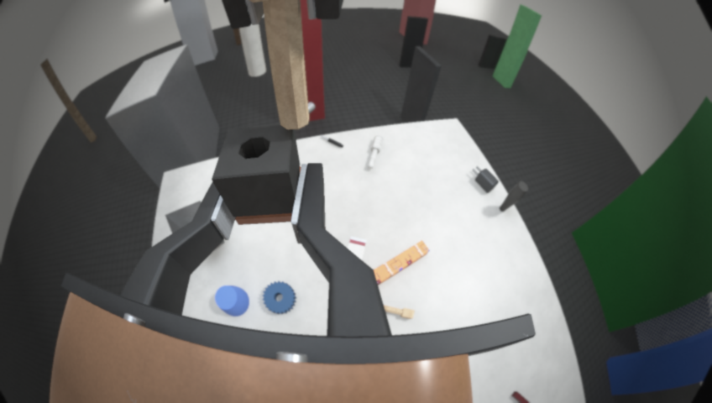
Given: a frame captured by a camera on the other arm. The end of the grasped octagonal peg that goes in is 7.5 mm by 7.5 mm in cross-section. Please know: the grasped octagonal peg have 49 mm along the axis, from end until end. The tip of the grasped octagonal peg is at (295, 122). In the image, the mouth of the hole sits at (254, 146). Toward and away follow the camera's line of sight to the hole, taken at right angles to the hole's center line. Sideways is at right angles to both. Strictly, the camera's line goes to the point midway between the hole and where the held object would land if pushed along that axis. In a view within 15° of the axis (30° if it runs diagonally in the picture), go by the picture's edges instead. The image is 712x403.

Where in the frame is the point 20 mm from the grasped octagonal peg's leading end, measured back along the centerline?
(286, 53)
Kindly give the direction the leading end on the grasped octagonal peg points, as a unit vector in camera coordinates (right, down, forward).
[-0.02, 0.64, 0.77]
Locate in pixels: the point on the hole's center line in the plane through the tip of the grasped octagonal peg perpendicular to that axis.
(251, 138)
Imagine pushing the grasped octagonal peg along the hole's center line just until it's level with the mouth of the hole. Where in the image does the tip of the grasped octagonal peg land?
(296, 131)
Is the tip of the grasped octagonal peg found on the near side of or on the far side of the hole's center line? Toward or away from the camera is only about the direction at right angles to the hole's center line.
Far side
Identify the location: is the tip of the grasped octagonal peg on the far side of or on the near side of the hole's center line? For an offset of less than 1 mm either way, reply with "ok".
Far side
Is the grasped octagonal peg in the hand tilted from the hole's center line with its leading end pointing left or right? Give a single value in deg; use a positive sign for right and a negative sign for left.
-1
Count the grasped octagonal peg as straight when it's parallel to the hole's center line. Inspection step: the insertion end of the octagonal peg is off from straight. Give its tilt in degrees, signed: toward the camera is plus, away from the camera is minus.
3°
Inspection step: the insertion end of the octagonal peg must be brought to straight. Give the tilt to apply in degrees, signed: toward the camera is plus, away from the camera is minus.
-3°
